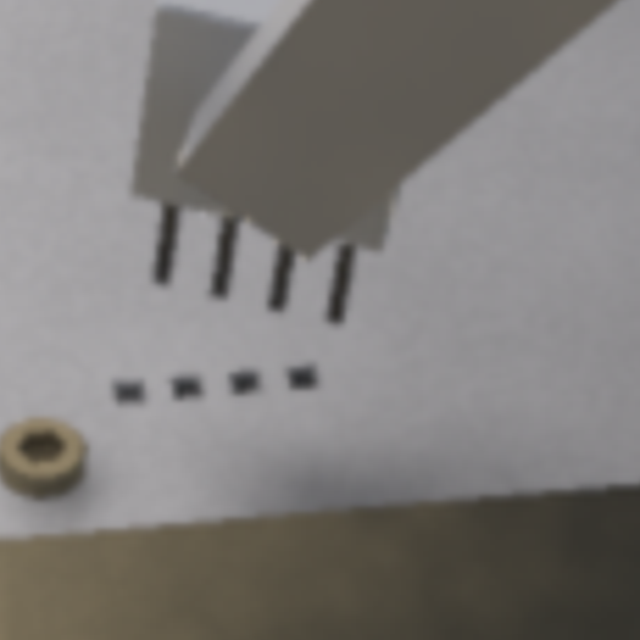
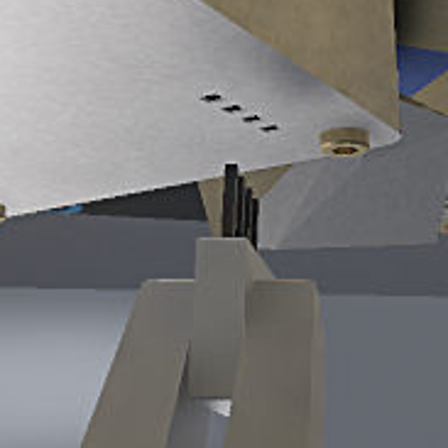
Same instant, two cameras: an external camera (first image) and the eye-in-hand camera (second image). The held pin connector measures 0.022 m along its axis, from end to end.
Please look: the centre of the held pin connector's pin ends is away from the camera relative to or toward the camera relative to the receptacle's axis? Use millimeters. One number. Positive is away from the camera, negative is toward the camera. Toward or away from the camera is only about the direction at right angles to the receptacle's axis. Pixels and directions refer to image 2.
-1.6

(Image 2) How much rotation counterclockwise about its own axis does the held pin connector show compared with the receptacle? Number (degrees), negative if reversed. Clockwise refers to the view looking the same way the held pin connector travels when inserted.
-21

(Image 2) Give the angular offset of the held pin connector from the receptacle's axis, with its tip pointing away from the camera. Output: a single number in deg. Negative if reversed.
2

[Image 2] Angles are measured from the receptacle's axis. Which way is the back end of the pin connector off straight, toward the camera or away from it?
Toward the camera, by 2°.

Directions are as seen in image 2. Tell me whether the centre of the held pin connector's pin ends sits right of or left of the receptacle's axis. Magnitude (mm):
left, 0.2 mm

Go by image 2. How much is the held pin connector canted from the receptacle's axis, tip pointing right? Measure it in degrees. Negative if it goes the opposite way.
4

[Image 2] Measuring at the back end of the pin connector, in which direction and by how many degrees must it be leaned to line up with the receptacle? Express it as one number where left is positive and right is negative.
-4°

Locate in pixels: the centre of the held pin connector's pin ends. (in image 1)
[248, 299]

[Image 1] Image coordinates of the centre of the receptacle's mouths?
[216, 384]

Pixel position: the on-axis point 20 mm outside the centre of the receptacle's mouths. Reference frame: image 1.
[232, 137]

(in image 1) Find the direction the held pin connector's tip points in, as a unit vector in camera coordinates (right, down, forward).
[-0.04, 0.63, 0.78]

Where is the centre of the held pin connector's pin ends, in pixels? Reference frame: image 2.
[243, 183]

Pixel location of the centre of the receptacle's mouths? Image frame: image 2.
[243, 114]

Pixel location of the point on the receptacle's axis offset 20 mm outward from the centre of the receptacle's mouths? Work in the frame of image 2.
[250, 313]

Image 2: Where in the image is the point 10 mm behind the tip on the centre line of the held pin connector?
[238, 284]

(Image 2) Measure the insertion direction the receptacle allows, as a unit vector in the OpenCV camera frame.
[-0.07, -0.98, 0.17]

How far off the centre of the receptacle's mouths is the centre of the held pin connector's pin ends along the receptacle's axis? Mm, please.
7.6 mm

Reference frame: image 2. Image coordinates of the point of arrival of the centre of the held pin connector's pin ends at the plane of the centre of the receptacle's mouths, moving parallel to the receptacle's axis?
[240, 109]

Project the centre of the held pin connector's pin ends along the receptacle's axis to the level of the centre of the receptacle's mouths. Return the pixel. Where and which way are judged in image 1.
[242, 390]
